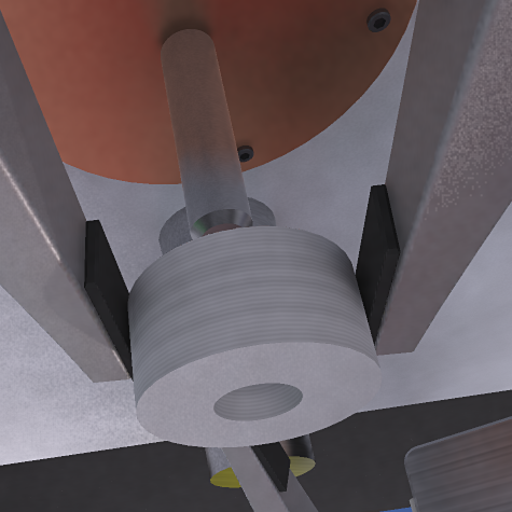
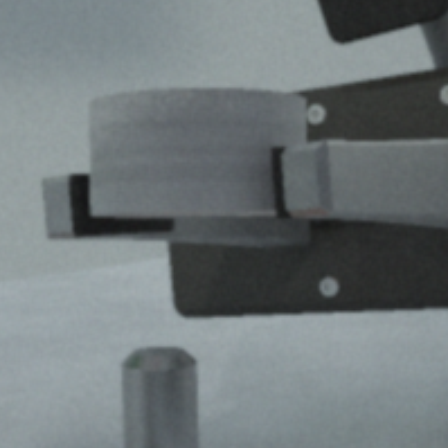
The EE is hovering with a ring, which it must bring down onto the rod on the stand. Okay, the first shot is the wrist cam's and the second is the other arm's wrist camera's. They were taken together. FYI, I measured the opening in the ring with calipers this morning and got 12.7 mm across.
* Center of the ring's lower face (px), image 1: (240, 298)
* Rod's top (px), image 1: (223, 237)
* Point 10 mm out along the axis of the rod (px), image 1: (232, 283)
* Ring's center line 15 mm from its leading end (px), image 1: (255, 386)
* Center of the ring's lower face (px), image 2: (198, 214)
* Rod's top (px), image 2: (158, 351)
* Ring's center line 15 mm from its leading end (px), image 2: (197, 120)
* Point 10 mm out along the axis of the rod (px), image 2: (157, 285)
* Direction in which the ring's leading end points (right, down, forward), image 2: [0.01, 1.00, 0.06]
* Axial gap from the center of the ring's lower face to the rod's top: 20 mm
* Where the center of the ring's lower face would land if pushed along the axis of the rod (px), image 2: (201, 338)
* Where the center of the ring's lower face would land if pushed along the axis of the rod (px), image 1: (219, 193)

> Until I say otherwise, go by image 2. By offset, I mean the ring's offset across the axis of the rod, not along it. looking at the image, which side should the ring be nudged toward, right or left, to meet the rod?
left

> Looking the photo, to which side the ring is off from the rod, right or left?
Right

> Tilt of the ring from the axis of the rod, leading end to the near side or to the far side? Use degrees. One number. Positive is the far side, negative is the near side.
-4

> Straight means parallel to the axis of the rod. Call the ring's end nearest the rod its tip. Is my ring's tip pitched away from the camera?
No.

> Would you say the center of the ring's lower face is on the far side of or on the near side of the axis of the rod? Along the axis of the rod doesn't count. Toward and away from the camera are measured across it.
Far side

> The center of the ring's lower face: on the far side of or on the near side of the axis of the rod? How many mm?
Far side, 11 mm

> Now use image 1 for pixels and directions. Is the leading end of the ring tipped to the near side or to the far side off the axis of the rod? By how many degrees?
Far side, 3°

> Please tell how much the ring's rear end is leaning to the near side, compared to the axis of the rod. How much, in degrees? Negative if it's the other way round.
3
